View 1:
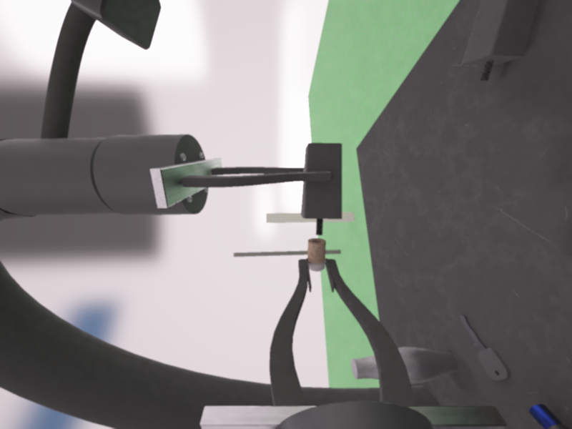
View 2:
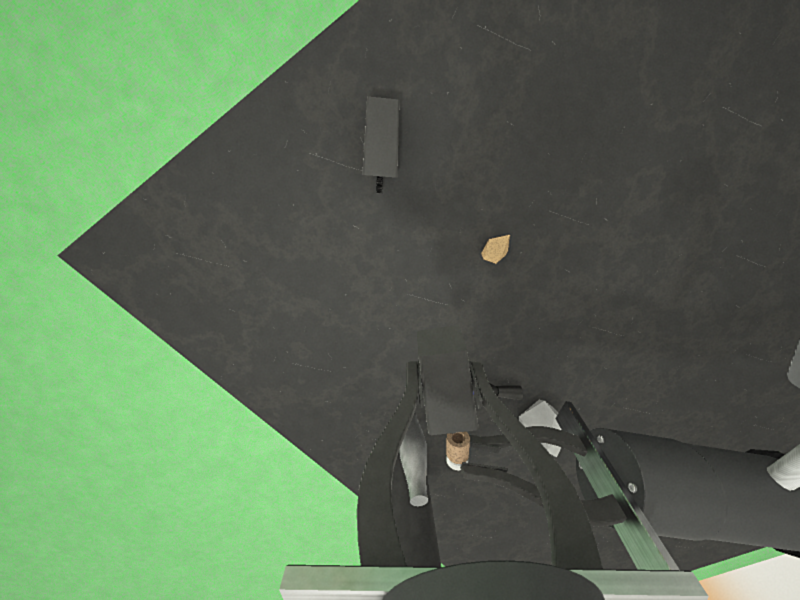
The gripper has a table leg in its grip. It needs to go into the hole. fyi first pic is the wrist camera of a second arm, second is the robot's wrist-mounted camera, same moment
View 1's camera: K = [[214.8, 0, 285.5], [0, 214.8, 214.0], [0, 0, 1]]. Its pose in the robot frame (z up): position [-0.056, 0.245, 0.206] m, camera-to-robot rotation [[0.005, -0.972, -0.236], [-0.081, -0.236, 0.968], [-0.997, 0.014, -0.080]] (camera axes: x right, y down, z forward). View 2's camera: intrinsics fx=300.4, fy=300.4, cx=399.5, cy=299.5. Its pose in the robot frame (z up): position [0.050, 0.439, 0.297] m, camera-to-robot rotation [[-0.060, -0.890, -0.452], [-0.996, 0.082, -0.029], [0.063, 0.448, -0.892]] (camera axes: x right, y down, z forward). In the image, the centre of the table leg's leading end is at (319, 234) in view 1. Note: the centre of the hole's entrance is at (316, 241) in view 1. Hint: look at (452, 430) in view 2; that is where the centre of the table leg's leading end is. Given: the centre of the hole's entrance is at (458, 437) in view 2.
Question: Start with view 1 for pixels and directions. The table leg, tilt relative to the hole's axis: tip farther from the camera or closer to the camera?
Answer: Closer
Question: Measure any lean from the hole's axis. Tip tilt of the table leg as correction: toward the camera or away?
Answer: As correction, the tip should be tilted 6.7° away from the camera.
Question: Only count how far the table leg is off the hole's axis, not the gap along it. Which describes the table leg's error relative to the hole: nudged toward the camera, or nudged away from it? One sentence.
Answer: It's nudged away from the camera.
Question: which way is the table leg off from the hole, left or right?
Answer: right
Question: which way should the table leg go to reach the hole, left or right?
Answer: left
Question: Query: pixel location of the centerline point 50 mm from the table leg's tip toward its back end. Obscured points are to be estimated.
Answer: (321, 172)
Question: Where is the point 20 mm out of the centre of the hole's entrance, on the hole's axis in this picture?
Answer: (317, 216)
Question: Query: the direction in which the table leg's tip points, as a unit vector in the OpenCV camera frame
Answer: [-0.02, 0.99, 0.12]
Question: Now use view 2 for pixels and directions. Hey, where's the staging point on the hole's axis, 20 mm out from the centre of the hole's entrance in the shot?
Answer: (459, 415)
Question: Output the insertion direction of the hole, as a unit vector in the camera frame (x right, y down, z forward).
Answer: [0.06, 0.89, 0.46]
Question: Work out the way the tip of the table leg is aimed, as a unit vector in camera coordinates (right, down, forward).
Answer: [0.17, 0.88, 0.43]
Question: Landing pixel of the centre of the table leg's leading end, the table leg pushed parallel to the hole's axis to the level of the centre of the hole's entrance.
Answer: (452, 434)
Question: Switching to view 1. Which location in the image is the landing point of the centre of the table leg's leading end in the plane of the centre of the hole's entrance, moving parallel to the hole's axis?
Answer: (319, 239)
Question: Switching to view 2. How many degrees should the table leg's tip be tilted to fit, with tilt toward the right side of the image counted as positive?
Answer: -6.7°
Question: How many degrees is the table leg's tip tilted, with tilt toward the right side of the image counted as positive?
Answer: 6.7°
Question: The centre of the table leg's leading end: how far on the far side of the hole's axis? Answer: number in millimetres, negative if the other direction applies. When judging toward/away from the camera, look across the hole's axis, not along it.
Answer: 1.6
